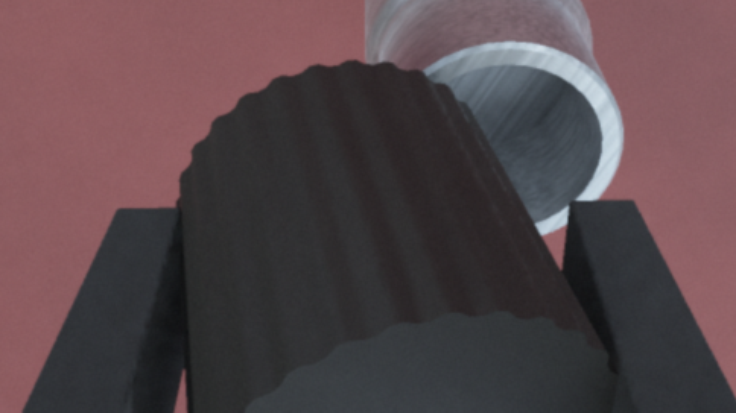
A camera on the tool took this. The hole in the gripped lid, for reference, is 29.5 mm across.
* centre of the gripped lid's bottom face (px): (336, 192)
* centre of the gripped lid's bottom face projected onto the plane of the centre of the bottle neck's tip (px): (338, 147)
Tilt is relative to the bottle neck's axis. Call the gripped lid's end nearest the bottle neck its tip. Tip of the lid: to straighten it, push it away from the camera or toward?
Away
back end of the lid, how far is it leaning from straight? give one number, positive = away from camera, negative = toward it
+6°
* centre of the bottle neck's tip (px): (502, 151)
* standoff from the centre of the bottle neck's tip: 8 mm
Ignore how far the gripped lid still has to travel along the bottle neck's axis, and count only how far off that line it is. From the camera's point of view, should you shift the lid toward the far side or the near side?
The far side
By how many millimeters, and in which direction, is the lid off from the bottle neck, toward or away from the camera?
3 mm toward the camera
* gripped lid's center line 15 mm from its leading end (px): (369, 302)
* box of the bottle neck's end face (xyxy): [386, 49, 619, 242]
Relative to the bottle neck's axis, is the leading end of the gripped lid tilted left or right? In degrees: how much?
12° left
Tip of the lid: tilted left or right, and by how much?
Left by 12°
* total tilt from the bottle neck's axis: 14°
